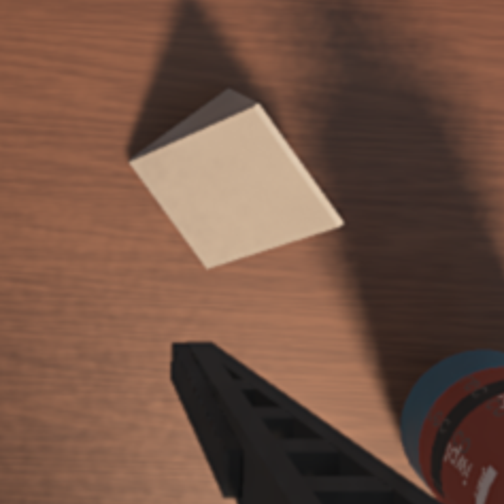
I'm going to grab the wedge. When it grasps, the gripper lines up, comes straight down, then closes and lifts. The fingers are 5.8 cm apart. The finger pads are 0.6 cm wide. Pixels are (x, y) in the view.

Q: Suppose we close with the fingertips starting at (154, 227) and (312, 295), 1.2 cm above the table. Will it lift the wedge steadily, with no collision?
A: No
